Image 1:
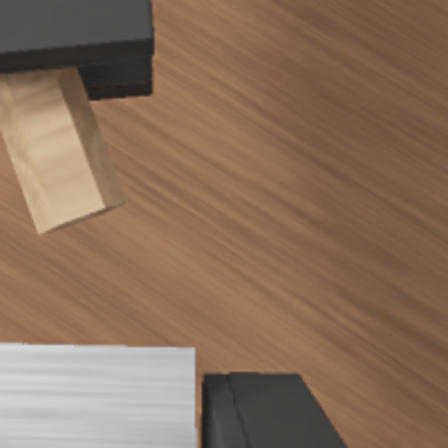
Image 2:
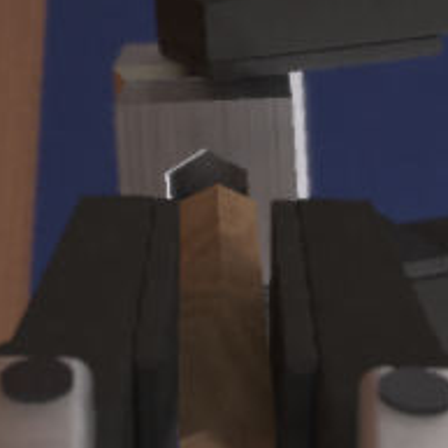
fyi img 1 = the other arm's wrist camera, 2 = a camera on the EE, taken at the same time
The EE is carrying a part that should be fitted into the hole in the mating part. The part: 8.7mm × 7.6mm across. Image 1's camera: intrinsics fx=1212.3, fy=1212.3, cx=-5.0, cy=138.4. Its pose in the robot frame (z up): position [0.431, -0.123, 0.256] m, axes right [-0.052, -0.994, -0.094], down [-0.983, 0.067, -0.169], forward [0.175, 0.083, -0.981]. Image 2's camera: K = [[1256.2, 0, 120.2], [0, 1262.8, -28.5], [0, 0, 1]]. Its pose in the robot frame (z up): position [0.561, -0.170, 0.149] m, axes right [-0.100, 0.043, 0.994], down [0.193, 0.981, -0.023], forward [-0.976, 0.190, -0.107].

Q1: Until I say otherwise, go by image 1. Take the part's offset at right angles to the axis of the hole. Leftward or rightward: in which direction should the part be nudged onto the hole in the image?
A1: Leftward
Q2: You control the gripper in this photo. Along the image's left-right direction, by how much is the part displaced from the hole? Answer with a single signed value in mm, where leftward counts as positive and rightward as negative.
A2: -1 mm
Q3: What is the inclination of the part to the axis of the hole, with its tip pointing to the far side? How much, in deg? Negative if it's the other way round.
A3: 2
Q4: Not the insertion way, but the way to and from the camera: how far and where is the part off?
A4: 1 mm too close to the camera
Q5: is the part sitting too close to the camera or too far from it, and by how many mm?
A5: too close to the camera, 1 mm
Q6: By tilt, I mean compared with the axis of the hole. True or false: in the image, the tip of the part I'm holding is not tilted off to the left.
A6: True
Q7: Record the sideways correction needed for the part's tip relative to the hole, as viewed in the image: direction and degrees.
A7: Left, 21°
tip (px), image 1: [83, 218]
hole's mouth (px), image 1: [71, 345]
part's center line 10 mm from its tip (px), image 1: [45, 118]
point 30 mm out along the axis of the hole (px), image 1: [74, 28]
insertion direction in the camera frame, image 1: [-0.02, 0.99, -0.17]
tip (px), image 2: [217, 219]
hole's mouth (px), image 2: [208, 194]
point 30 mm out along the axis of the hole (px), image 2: [197, 298]
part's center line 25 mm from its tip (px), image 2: [226, 415]
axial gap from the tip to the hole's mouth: 12 mm
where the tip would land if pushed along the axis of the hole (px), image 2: [220, 185]
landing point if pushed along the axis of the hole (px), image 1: [81, 345]
